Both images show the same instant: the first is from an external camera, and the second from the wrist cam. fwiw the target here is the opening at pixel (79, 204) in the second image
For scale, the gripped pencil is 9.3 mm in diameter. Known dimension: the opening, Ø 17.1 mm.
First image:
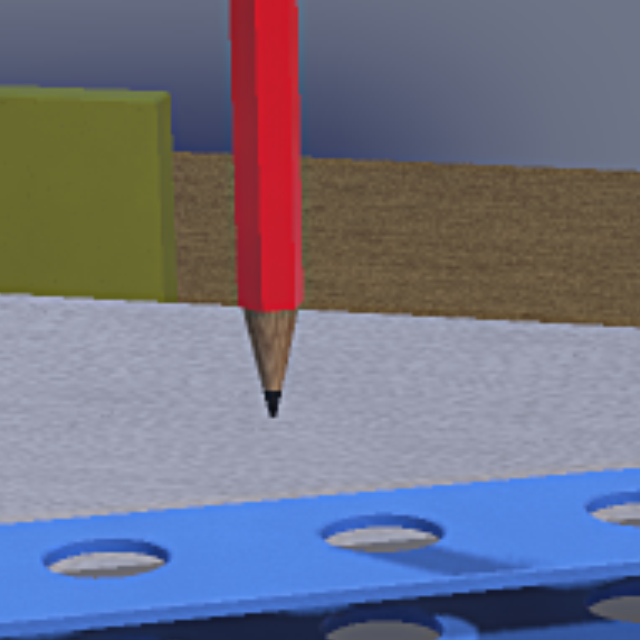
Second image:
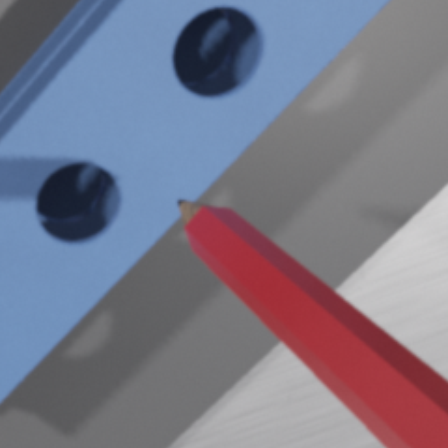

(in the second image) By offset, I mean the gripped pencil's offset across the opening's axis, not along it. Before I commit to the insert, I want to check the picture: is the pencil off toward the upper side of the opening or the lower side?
It's off toward the upper side in the picture.

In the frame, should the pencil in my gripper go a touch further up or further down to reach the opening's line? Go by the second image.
down

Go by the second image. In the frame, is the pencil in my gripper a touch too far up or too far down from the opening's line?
up

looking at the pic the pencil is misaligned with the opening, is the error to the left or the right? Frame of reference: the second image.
to the right

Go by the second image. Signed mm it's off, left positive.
-14.7 mm

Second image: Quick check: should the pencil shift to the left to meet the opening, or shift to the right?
It should shift to the left.
